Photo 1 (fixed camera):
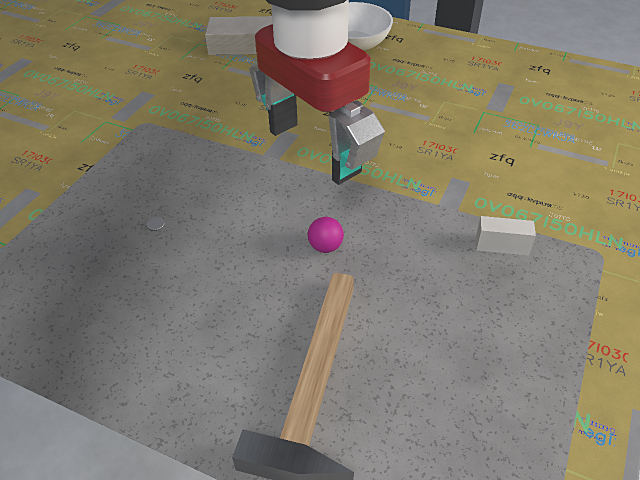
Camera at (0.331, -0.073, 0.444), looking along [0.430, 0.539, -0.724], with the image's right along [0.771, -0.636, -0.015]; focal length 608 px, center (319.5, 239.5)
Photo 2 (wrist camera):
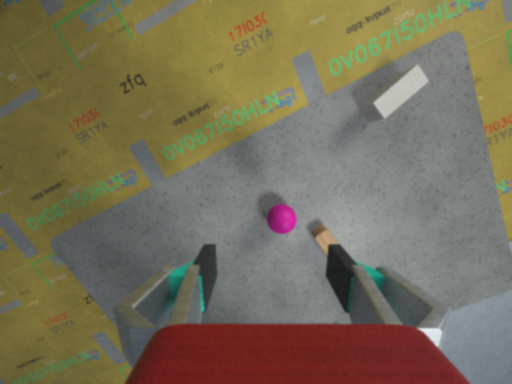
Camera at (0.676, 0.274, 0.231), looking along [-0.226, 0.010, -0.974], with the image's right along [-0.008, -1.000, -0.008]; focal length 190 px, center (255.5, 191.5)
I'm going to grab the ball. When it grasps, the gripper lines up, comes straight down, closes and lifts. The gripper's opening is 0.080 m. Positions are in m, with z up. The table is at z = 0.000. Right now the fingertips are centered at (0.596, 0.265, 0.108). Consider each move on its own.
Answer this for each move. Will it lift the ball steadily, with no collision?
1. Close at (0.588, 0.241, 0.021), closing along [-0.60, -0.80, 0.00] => Yes
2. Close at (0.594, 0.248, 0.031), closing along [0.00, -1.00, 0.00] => No
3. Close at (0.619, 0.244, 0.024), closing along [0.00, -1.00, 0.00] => No
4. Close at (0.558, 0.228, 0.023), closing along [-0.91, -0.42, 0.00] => No
